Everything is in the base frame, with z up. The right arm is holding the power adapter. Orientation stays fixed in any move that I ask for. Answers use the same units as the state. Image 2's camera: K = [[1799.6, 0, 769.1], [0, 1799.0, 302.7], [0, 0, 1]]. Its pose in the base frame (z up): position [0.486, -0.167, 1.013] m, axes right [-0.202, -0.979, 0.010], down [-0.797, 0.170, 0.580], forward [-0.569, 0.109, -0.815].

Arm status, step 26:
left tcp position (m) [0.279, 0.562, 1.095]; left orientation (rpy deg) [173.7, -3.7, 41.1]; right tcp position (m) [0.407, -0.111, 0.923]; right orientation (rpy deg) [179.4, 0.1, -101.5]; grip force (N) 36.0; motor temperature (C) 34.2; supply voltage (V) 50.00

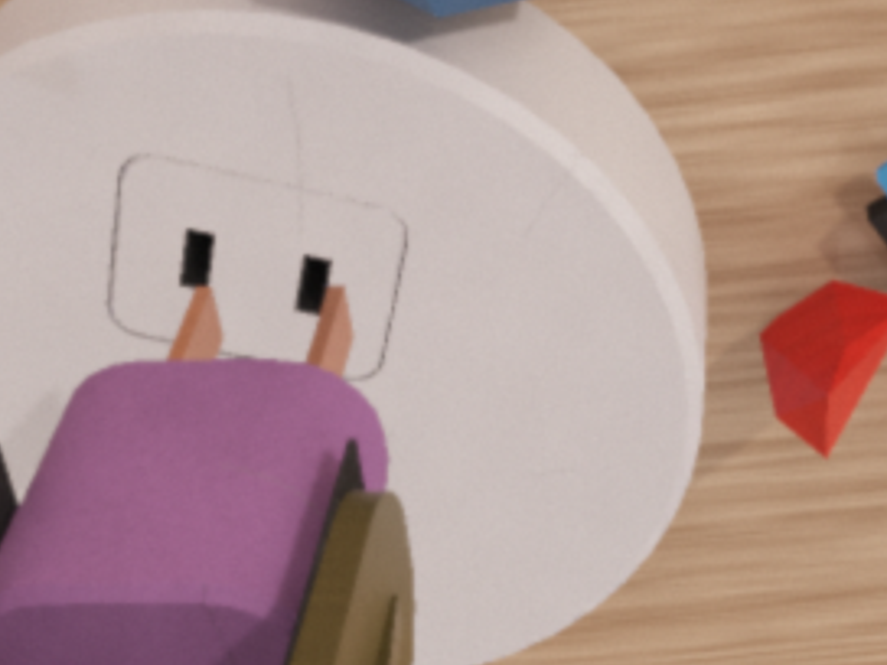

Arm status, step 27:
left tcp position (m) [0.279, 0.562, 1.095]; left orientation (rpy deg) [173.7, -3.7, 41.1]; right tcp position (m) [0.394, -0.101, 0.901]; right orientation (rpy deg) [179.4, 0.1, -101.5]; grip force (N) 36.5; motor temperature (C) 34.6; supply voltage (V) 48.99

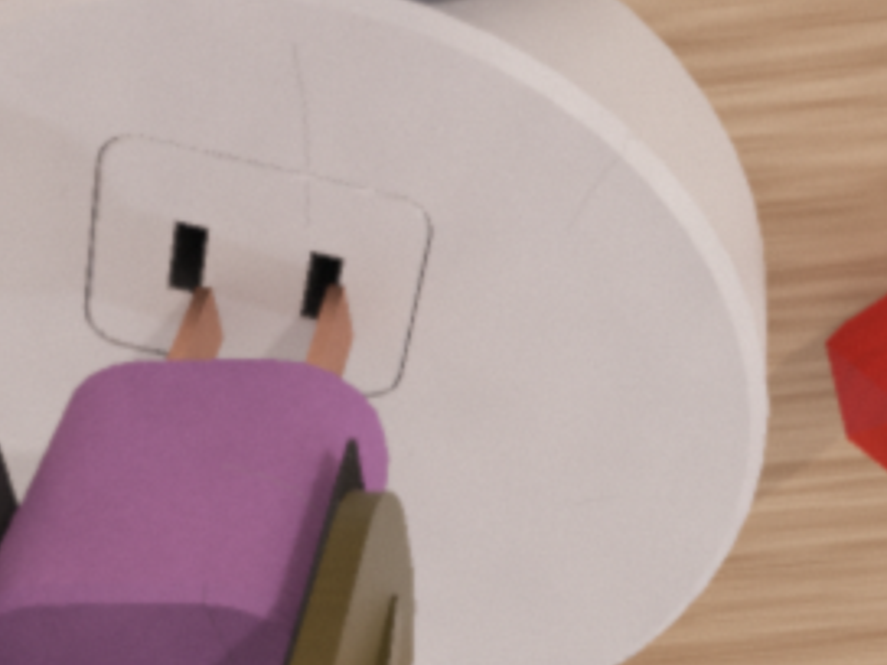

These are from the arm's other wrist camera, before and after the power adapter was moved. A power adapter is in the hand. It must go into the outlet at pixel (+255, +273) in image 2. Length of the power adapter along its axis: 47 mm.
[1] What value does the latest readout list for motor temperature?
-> 34.6 C
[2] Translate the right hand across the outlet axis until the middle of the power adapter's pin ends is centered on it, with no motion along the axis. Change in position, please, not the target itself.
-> [0.004, 0.001, 0.000]
